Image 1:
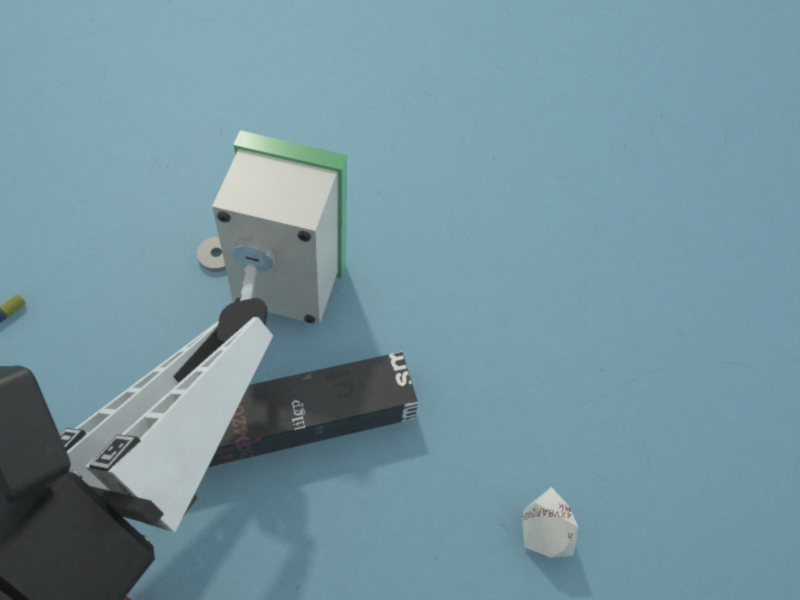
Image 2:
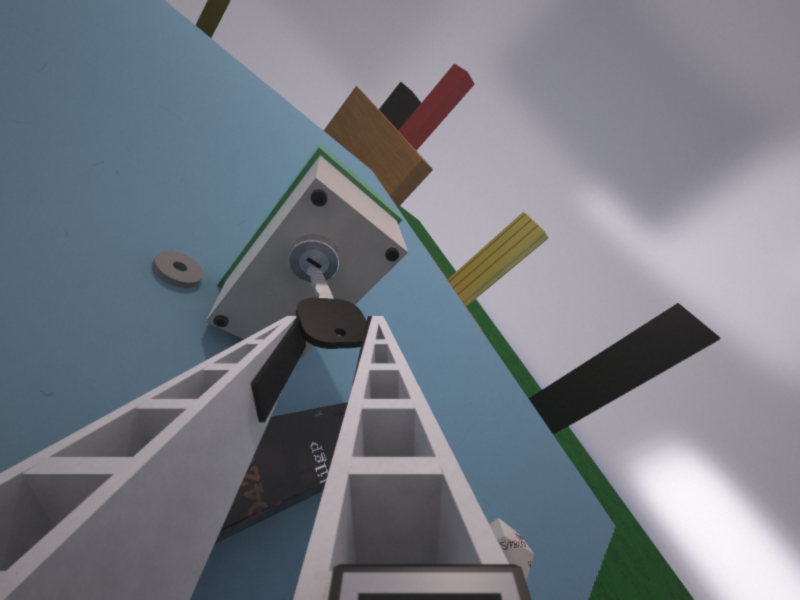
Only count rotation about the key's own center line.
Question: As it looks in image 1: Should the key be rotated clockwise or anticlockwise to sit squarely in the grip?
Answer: anticlockwise
